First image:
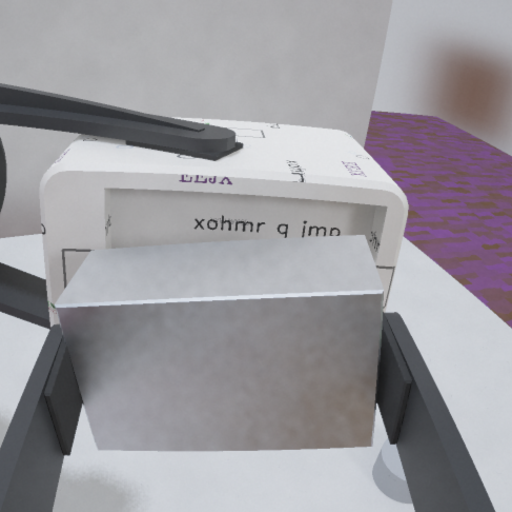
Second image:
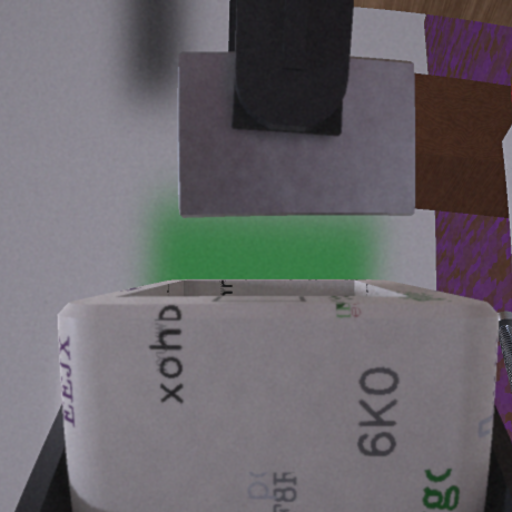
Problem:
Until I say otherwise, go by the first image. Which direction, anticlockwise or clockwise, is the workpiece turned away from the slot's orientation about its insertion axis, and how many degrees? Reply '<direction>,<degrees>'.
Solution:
anticlockwise,9.6
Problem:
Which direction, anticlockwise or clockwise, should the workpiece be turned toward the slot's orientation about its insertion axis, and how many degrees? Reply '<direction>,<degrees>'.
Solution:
clockwise,9.6
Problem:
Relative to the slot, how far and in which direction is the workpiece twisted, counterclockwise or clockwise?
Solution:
It's twisted 9.6° counterclockwise.
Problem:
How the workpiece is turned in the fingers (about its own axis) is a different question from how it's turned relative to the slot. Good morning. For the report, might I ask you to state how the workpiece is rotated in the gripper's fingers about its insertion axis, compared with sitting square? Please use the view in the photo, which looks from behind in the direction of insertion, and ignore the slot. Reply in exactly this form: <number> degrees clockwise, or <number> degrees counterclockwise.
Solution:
3.7 degrees counterclockwise
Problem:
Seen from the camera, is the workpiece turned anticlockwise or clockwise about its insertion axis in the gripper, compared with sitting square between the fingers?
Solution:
Anticlockwise
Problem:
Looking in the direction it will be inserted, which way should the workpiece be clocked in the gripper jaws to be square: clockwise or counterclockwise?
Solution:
Clockwise
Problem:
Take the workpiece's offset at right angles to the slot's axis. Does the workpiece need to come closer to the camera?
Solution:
Yes.
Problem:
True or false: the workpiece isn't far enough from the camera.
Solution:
False
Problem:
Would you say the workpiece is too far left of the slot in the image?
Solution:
Yes
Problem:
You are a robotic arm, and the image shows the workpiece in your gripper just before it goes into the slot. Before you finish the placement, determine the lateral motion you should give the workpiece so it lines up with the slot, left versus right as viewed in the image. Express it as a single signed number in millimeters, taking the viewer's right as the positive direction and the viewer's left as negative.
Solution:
+3 mm
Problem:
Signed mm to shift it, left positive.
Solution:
-3 mm
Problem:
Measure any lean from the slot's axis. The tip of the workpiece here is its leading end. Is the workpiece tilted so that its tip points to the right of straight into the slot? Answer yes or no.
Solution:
yes
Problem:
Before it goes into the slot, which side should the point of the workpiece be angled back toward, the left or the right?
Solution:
It should be angled back toward the left.
